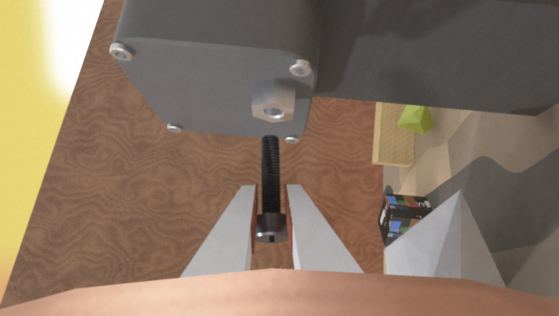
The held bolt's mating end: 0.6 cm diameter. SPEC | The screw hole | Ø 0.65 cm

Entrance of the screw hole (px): [272, 113]
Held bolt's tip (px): [270, 138]
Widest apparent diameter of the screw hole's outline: 20 px
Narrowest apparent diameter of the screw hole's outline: 8 px
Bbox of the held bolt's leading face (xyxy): [261, 134, 279, 143]
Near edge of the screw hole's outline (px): [273, 108]
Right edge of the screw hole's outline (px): [282, 114]
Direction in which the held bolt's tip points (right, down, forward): [-0.03, -0.90, 0.44]
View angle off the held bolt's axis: 61°
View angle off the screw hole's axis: 65°
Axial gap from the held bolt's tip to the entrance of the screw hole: 7.6 mm
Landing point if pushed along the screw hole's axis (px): [272, 117]
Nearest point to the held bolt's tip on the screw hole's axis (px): [270, 135]
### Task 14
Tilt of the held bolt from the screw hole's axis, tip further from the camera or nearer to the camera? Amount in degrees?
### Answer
Further, 9°
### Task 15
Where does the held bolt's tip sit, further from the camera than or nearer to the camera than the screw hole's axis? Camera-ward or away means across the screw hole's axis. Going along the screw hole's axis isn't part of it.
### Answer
Further
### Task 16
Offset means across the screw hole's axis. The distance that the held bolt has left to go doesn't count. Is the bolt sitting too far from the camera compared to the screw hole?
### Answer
Yes
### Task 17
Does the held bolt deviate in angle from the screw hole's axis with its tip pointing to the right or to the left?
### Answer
Left
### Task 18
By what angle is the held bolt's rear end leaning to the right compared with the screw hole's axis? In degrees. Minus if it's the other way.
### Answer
6
